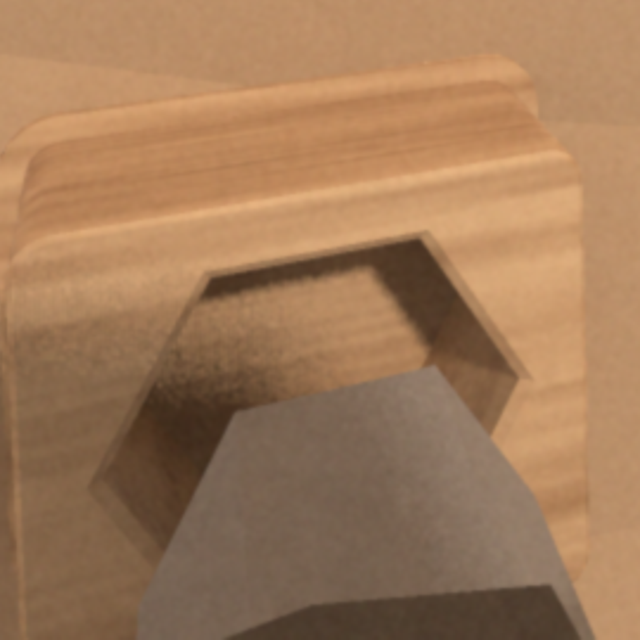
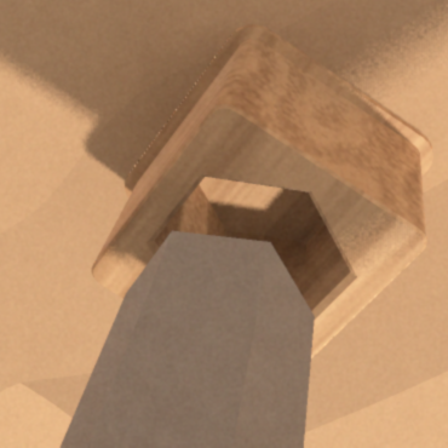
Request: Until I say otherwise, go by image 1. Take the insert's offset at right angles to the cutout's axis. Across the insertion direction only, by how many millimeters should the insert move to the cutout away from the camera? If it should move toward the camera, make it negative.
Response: -2.6 mm
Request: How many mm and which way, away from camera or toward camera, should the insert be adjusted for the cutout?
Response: 2.6 mm toward the camera.
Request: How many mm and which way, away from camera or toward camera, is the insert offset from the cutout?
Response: 2.6 mm away from the camera.
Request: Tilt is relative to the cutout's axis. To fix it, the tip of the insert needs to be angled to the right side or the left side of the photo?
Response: It needs to be angled to the left side.
